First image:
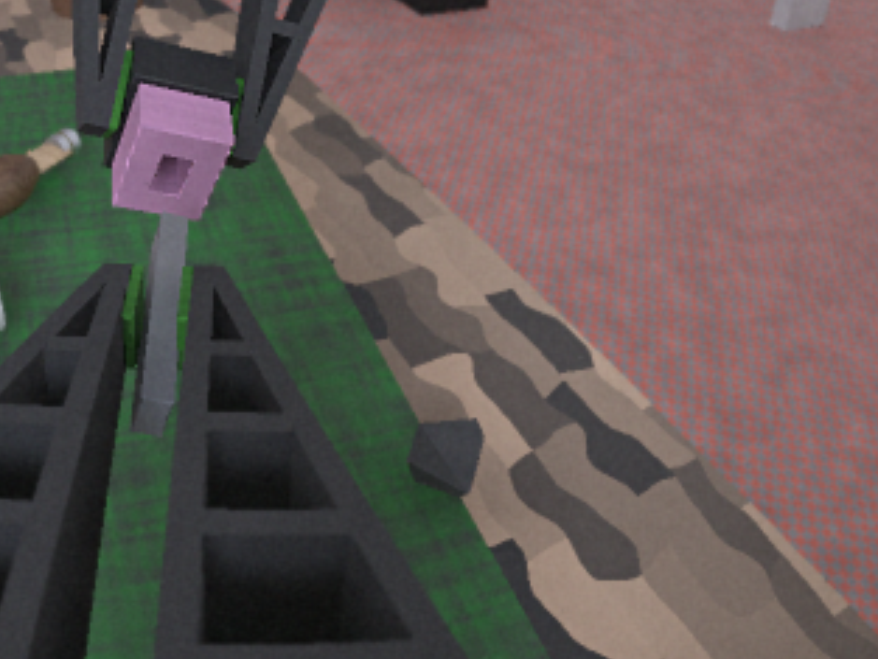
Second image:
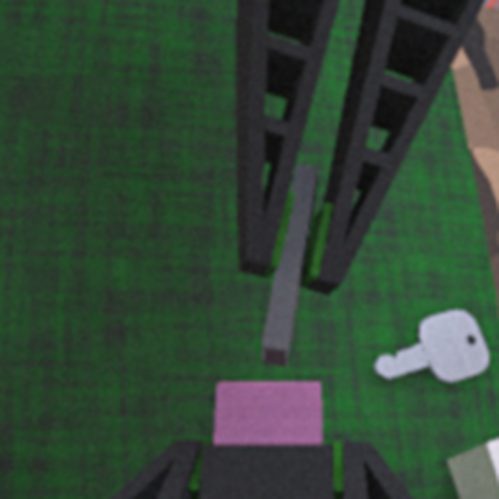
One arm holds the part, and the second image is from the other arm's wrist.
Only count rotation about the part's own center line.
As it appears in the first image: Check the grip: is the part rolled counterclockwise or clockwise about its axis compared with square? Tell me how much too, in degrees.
clockwise, 15.5°
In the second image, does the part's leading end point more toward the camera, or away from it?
toward
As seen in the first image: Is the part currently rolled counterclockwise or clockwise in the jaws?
clockwise
